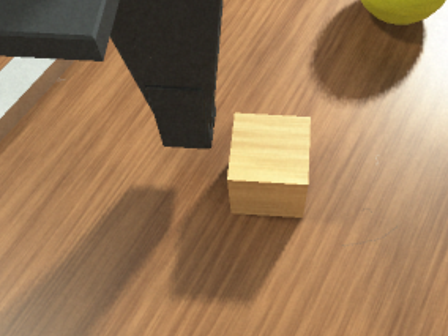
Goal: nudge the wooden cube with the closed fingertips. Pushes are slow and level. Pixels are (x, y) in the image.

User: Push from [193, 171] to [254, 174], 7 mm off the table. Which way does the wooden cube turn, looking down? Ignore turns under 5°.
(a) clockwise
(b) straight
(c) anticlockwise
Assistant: b
